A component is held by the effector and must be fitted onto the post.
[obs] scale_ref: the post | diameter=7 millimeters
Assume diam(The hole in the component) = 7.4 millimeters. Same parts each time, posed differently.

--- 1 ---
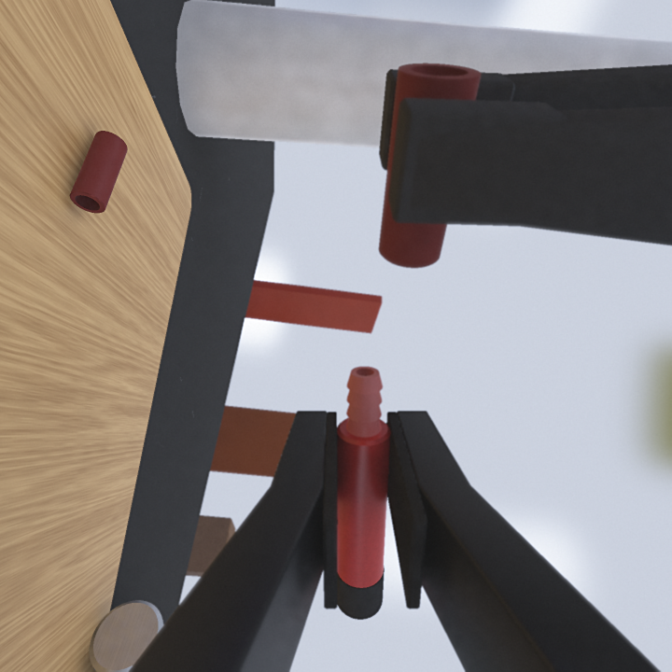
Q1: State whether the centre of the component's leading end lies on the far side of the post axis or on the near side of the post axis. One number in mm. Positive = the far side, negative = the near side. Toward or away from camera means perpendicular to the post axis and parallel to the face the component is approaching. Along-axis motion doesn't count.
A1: 1
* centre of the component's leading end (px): (408, 252)

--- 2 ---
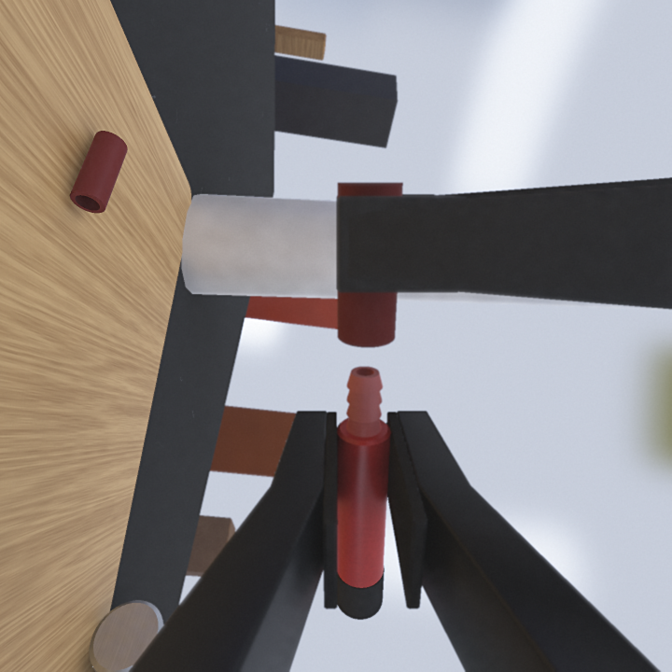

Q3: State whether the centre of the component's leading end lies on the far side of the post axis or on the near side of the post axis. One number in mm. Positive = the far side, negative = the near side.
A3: 0
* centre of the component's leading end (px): (366, 337)

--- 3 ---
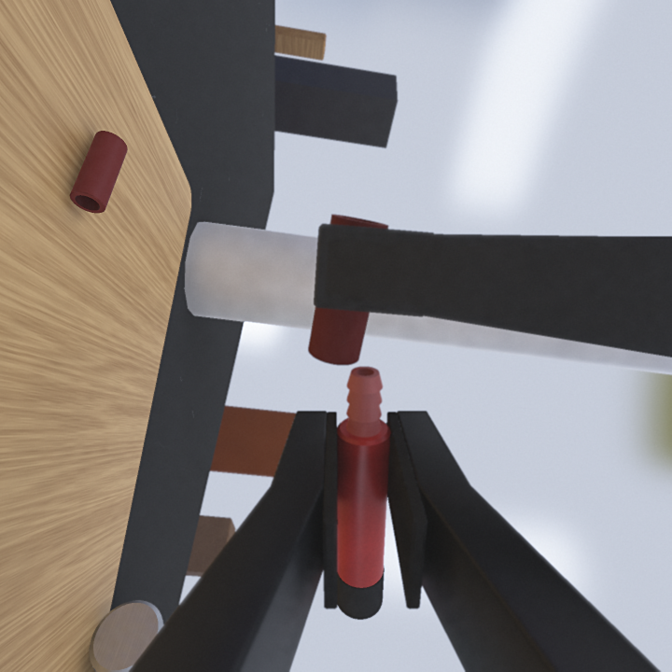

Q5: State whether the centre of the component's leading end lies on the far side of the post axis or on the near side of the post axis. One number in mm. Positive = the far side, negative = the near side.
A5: 6
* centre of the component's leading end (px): (333, 354)

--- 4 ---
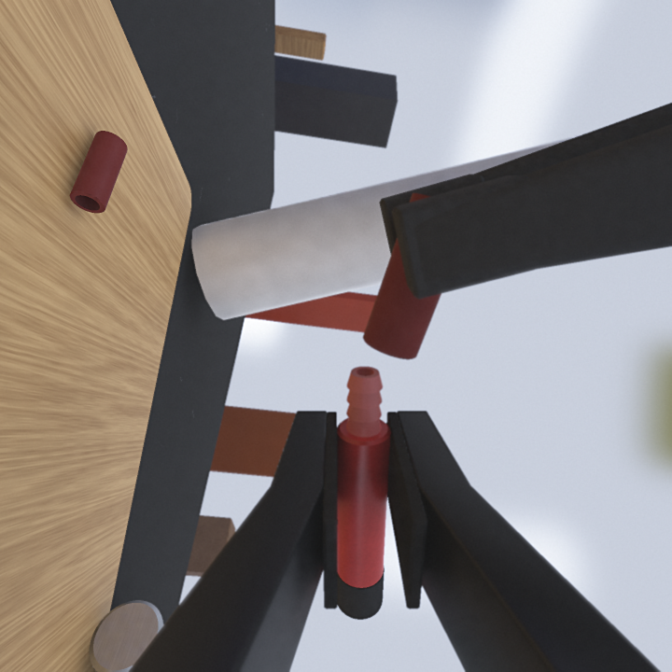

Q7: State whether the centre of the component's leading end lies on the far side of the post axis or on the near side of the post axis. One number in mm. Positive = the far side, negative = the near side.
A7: 1
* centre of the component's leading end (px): (389, 347)

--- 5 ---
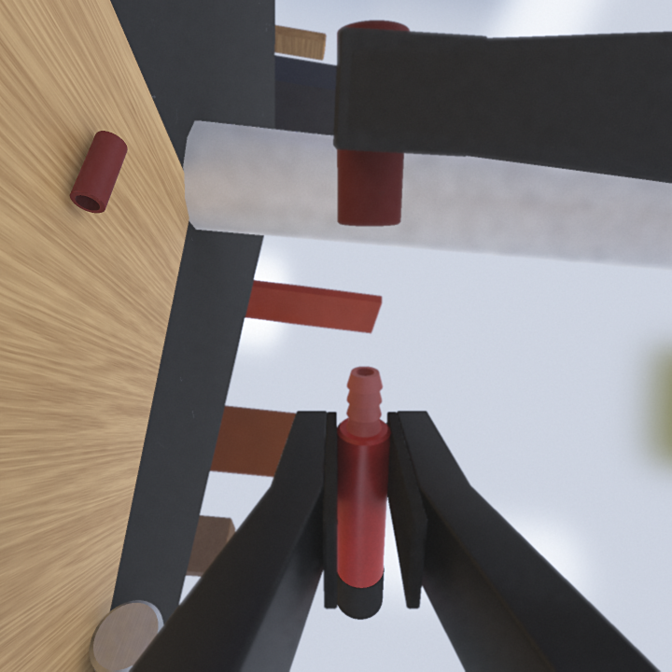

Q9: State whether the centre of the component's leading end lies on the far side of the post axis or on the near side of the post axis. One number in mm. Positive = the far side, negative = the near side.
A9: 0
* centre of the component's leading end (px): (368, 223)

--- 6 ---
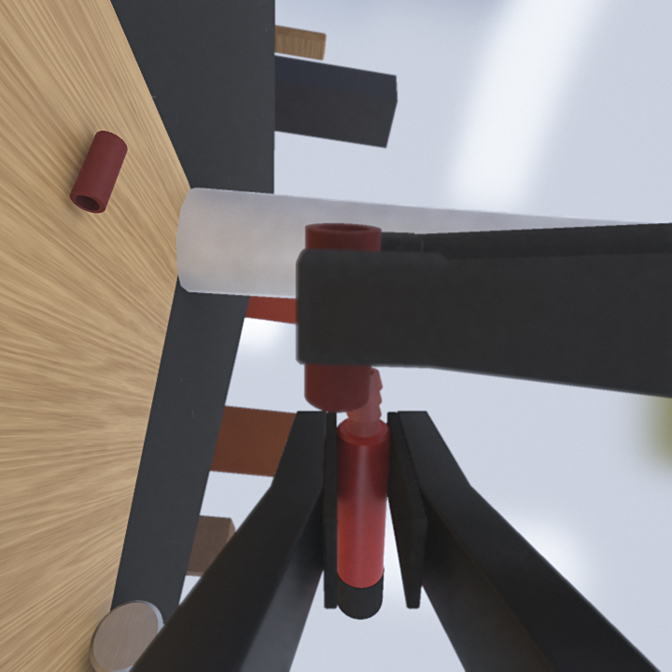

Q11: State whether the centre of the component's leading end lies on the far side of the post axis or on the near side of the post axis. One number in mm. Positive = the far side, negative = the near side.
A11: -12
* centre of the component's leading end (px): (336, 396)
